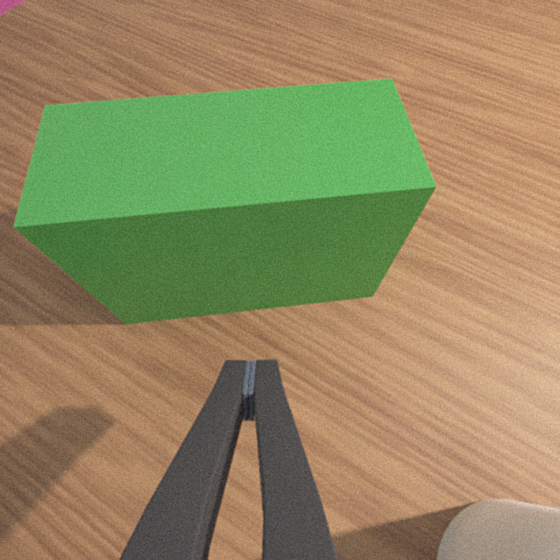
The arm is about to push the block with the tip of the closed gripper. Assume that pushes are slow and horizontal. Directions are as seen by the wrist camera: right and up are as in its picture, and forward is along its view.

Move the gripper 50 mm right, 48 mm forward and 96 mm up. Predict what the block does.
It slides, and turns counterclockwise by about 30° (seen from above).
